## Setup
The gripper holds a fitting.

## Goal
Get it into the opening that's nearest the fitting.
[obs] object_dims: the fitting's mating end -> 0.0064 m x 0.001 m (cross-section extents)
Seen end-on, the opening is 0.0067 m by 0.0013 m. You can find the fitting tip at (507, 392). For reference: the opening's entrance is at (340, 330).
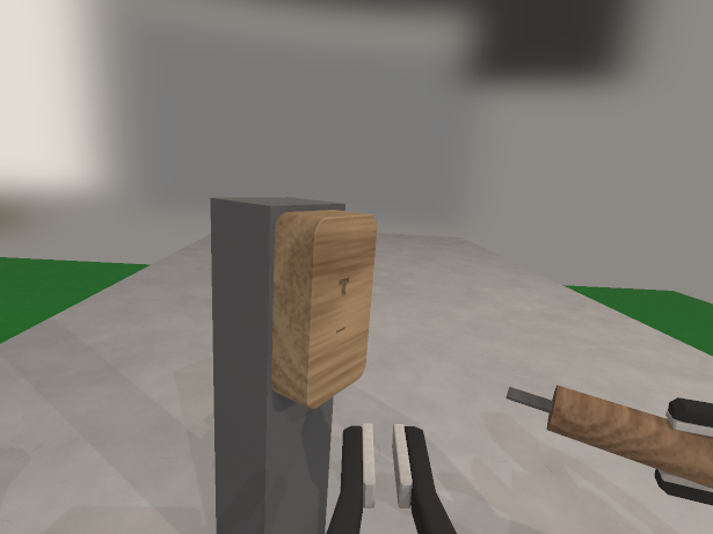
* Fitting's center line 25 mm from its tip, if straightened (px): (592, 420)
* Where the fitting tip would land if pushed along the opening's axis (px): (340, 336)
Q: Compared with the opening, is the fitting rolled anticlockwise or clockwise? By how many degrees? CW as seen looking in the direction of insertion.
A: Hard to tell from this view: somewhere between 18 deg clockwise and 11 deg anticlockwise. I'd look again from closer, or from another side.
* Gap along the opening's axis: 69 mm
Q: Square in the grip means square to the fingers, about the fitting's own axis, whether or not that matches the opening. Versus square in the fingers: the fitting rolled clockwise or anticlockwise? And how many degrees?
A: Hard to tell from this view: probably between 5 deg clockwise and 24 deg anticlockwise. A closer look or another angle would help.
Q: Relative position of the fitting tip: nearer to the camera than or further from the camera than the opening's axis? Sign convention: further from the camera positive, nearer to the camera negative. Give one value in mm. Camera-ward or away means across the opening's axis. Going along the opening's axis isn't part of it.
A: 1
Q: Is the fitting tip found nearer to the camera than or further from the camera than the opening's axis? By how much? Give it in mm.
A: 1 mm further
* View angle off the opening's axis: 58 deg
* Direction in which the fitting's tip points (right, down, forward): [-0.88, -0.22, 0.43]
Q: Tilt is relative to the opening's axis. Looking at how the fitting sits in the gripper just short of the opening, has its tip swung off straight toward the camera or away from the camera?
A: Its tip has swung 7° toward the camera.
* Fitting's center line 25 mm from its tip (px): (591, 420)
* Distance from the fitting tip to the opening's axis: 3 mm
